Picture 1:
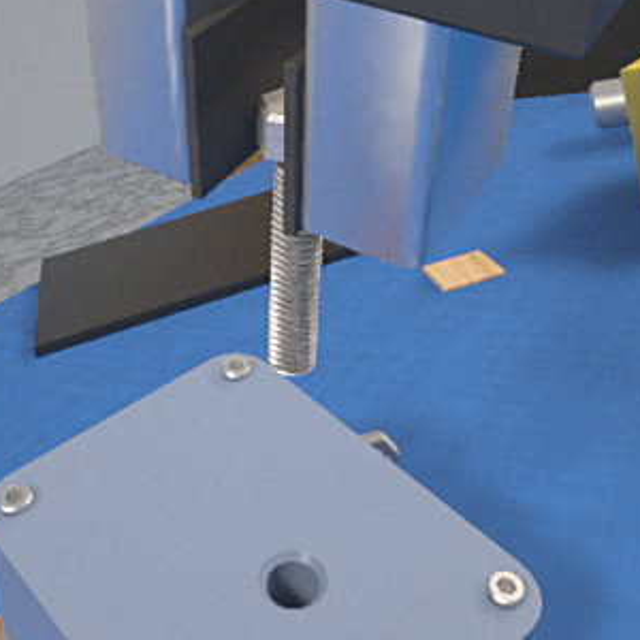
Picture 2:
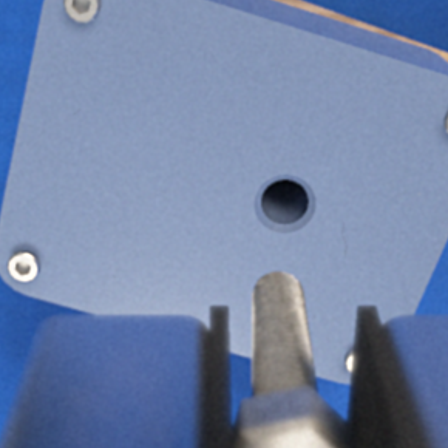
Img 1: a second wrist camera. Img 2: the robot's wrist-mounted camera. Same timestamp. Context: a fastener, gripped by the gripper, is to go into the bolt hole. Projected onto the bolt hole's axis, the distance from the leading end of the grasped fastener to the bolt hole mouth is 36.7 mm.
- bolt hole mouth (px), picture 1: (293, 579)
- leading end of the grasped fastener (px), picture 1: (291, 361)
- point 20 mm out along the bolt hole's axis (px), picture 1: (295, 477)
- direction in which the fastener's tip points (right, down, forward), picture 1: [-0.03, 0.90, 0.44]
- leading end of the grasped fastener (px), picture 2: (277, 293)
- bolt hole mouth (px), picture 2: (285, 204)
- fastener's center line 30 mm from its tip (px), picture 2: (288, 440)
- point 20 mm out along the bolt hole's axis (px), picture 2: (290, 254)
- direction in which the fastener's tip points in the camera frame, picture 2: [0.04, -0.36, 0.93]
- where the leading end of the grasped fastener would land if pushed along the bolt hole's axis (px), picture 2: (271, 190)
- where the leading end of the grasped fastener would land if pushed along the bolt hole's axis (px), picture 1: (287, 560)
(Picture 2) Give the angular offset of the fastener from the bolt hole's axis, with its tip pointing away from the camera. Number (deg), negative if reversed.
2
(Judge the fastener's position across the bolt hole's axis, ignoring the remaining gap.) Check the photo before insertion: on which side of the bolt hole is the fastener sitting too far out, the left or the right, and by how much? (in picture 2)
The left, 2.0 mm
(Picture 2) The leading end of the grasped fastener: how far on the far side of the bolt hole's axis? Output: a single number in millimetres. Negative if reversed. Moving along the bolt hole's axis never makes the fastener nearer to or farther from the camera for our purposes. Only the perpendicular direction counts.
-2.5
